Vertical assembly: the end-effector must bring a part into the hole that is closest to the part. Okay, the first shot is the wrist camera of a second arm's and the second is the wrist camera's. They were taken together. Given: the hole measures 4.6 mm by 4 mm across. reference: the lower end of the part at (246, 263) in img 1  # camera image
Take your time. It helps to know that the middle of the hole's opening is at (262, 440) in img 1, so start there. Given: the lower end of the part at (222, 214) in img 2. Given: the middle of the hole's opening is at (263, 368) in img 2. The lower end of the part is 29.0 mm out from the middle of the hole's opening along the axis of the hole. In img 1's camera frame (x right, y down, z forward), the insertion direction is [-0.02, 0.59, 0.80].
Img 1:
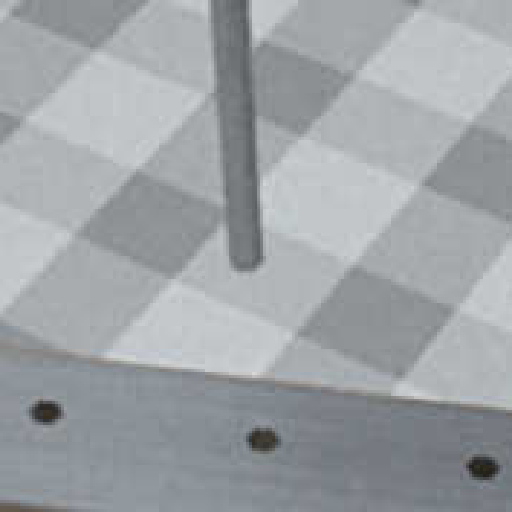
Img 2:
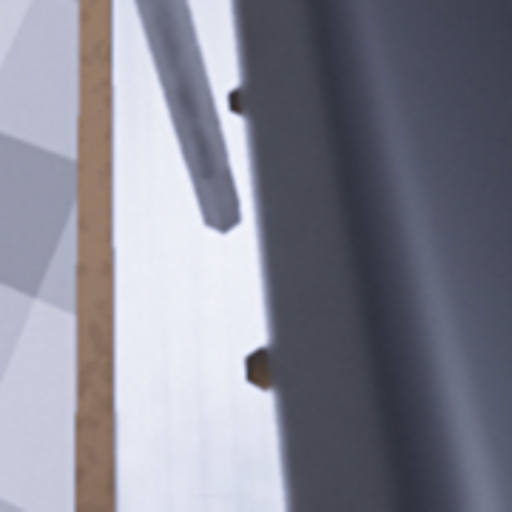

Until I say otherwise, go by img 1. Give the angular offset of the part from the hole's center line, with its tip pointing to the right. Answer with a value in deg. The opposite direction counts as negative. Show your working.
Tip at (246, 263)
30 mm back along its center line: (232, 46)
If it were straight, that would be at (259, 48)
The difference has a component of 26.8 px to the left
At about 9.49 px/mm, that's 26.8 / 9.49 = 2.8 mm
Its top leans asin(2.8 / 30) = 5° that way, so its tip points to the right
Answer: 5
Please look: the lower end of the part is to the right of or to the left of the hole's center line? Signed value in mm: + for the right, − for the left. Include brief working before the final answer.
Tip at (246, 263), hole at (262, 440)
Gap along the axis ≈ 29.0 mm
Pushed straight in, it lands at (236, 436)
Its miss has a component of 26.8 px to the left
Scale that way ≈ 7.91 px/mm
Offset = 26.8 / 7.91 = 3.4 mm
Answer: -3.4
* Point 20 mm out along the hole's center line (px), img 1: (271, 324)
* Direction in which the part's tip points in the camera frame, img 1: [0.07, 0.60, 0.80]
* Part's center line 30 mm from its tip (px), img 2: (167, 21)
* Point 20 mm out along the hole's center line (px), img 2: (237, 293)
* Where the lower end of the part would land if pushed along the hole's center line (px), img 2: (262, 331)
